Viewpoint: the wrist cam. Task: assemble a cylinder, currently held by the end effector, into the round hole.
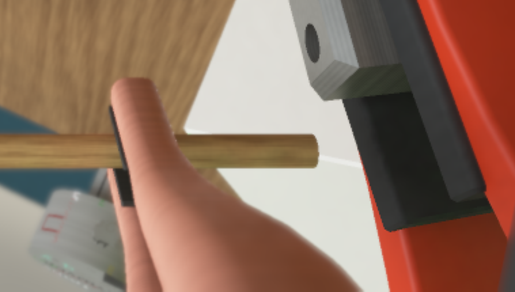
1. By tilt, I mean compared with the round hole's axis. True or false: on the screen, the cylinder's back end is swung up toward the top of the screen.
True

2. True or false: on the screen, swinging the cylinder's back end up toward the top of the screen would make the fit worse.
True

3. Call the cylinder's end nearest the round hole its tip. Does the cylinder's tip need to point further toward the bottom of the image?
No

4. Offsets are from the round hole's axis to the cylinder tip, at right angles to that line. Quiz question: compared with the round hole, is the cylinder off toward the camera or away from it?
Toward it

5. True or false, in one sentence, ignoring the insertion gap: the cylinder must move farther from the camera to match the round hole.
True, it must move farther from the camera.

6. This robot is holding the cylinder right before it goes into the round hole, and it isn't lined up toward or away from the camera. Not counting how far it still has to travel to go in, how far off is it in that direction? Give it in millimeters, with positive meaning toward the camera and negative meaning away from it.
+3.1 mm

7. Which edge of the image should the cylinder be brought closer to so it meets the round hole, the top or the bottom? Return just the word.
top

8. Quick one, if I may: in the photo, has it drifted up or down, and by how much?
Down, 13.3 mm

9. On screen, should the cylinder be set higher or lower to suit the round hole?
higher
